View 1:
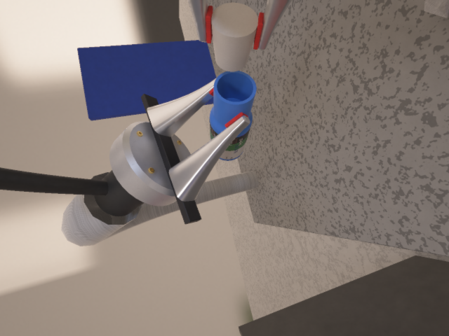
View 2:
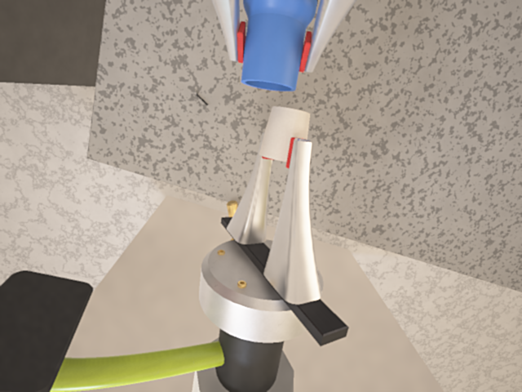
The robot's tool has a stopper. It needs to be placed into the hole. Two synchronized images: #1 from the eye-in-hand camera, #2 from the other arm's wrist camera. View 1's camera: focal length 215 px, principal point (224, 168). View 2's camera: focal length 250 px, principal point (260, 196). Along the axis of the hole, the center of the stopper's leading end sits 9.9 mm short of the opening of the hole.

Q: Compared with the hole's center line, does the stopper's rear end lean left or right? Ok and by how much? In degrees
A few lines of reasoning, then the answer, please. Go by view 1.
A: Leading end at (231, 58)
20 mm back along its center line: (234, 29)
If it were straight, that would be at (234, 28)
The difference has a component of 0.0 px right
At about 1.83 px/mm, that's 0.0 / 1.83 = 0.0 mm
Its rear end leans asin(0.0 / 20) = 0° that way
Answer: 0°

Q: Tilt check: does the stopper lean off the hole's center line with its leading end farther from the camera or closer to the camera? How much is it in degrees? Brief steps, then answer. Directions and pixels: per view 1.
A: If it were straight, the stopper would be seen about 48° from end-on
It's seen about 45° from end-on
Its rear end leans 48 - 45 = 3° closer to the camera, so its leading end points farther from the camera
Answer: farther, 3°

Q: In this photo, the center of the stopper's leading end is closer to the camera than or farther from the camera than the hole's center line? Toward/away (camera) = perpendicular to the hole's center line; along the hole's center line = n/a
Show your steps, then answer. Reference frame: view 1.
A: View 1: leading end at (231, 58), hole at (235, 86)
View 2: leading end at (291, 110), hole at (268, 86)
Let g be the gap along the axis, d the offset away from view 1's camera, and s the offset to the right in view 1
s ≈ -4.5 mm
In view 1 it looks 16.3 mm out along the axis: 0.67 g + 0.74 d + 0.02 s = 16.3
In view 2 it looks 10.0 mm out along the axis: 0.99 g + 0.06 d + 0.12 s = 10.0
Solving: g = 9.8 mm, d = 13.2 mm
Answer: farther
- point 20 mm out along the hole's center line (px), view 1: (238, 62)
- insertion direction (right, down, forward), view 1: [-0.05, 0.35, 0.93]
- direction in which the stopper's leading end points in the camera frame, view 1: [-0.04, 0.31, 0.95]
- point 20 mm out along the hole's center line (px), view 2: (262, 126)
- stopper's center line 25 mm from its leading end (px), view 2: (281, 157)
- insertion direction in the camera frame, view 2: [0.14, -0.95, -0.27]
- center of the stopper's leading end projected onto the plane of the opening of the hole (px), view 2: (294, 90)
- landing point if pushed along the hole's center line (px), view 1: (230, 70)

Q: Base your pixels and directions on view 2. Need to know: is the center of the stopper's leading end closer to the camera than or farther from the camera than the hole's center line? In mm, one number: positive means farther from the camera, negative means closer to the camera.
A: 2.6

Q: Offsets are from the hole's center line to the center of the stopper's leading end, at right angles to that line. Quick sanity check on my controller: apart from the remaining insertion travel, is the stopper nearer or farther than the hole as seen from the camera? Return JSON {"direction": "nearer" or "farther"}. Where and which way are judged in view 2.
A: {"direction": "farther"}
